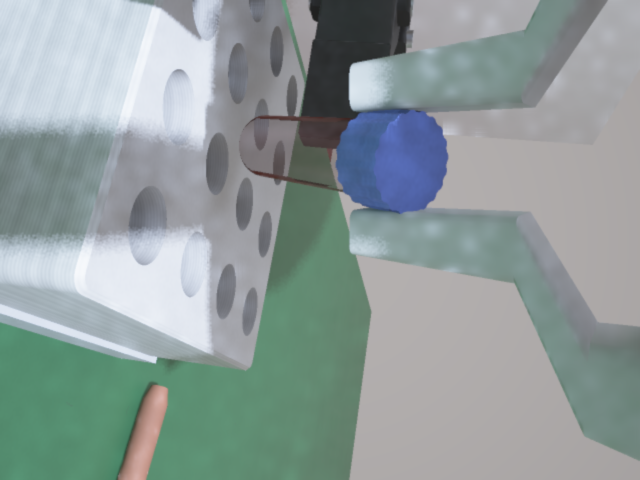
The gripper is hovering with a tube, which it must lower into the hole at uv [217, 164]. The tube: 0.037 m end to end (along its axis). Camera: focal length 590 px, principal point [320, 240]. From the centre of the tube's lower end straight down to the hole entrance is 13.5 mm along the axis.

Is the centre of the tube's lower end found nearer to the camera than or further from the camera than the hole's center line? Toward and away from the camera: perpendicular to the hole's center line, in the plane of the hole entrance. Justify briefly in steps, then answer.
Leading end at [262, 145], hole at [217, 164]
Gap along the axis ≈ 13.5 mm
Pushed straight in, it lands at [190, 140]
Its miss has a component of 28.6 px nearer to the camera
Scale that way ≈ 2.0 px/mm
Offset = 28.6 / 2.0 = 14.3 mm
Answer: Nearer
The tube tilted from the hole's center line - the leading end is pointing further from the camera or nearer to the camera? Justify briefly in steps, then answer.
If it were straight, the tube would be seen about 73° from end-on
It's seen about 31° from end-on
Its tail end leans 73 - 31 = 42° nearer to the camera, so its leading end points further from the camera
Answer: Further
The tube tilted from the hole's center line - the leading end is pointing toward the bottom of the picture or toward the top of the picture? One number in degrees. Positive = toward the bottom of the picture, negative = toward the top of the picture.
-2
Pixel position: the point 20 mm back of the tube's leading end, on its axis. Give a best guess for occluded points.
[332, 153]
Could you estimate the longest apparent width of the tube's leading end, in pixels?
55
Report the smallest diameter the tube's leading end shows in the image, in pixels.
46
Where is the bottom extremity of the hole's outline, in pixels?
[215, 195]
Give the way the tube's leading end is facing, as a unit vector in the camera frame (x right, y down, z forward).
[-0.59, -0.19, 0.78]
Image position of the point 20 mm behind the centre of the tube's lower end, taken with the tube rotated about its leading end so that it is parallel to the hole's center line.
[376, 154]
